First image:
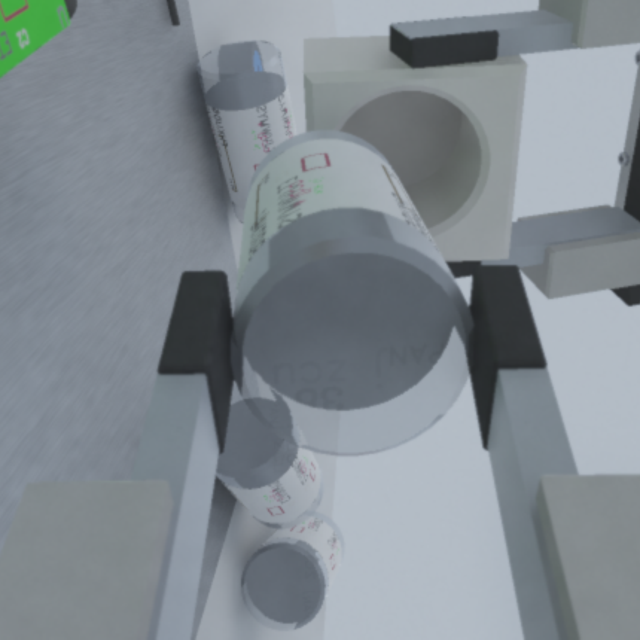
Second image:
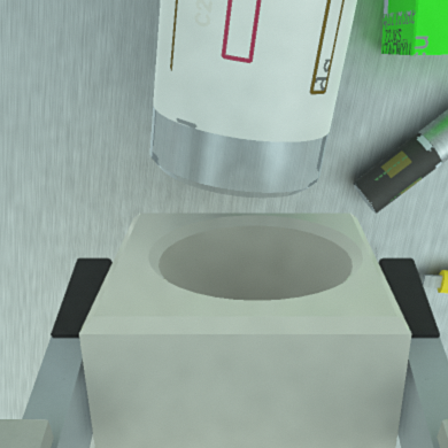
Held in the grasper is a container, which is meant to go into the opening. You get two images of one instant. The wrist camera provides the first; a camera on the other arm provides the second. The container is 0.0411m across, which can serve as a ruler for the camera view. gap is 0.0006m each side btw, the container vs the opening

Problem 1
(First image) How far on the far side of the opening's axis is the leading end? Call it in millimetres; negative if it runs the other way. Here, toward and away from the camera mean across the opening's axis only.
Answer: +1.6
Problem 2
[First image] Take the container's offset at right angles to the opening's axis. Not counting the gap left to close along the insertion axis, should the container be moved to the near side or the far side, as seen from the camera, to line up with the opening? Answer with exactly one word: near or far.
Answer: near
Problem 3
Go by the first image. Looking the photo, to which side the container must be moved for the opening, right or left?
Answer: Right
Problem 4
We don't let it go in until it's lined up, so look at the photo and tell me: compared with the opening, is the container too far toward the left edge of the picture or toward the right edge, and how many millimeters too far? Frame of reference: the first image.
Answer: Toward the left edge, 23.6 mm
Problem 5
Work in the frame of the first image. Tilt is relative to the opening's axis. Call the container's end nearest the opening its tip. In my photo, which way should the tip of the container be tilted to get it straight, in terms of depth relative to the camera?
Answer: Toward the camera
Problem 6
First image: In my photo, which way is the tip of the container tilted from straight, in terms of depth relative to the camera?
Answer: Away from the camera
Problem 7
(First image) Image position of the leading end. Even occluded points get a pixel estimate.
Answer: [323, 205]
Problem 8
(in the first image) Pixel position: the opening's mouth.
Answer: [406, 168]
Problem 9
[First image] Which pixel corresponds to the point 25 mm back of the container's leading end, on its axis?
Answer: [330, 235]
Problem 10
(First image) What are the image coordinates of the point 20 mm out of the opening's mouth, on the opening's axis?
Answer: [415, 198]
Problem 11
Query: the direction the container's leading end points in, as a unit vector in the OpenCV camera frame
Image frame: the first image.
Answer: [-0.07, -0.39, 0.92]
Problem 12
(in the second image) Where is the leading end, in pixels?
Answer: [234, 168]
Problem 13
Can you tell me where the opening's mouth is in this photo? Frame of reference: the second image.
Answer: [255, 251]
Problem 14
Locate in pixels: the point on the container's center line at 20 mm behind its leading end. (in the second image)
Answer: [246, 84]
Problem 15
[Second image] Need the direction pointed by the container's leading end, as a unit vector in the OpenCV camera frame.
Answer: [-0.14, 0.86, 0.48]
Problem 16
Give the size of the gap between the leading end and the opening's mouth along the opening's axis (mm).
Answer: 11.9 mm
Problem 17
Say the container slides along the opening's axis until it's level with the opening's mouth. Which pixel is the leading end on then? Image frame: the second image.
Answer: [234, 215]
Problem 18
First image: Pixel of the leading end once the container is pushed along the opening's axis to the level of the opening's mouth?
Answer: [323, 187]
